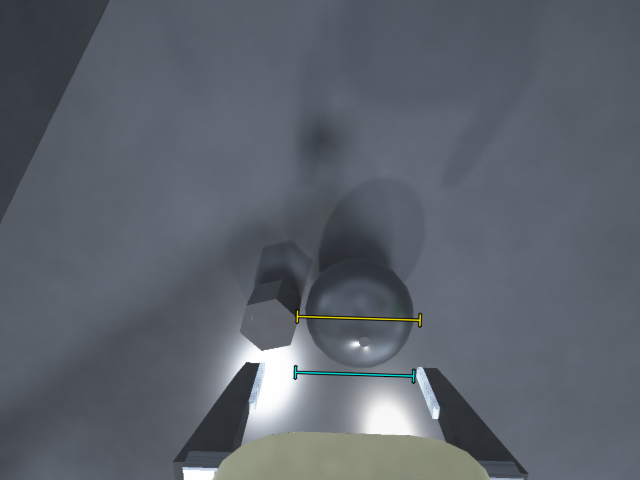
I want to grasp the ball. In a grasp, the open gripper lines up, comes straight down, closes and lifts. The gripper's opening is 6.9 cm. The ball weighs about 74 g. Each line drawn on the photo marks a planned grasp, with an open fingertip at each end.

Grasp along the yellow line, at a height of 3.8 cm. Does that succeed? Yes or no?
Yes
